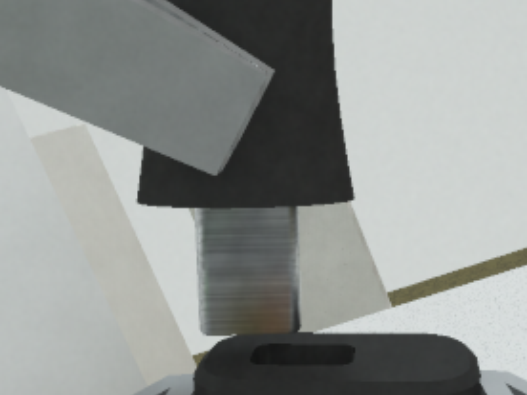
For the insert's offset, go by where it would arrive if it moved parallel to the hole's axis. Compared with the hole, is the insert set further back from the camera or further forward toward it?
Further back

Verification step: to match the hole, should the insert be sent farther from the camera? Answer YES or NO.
NO

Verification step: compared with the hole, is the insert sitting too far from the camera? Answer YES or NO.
YES

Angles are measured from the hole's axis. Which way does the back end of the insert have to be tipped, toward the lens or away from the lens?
Toward the lens

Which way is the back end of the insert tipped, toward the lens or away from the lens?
Away from the lens

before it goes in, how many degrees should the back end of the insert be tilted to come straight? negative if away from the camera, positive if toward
+6°

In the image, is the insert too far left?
Yes

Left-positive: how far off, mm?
6.2 mm
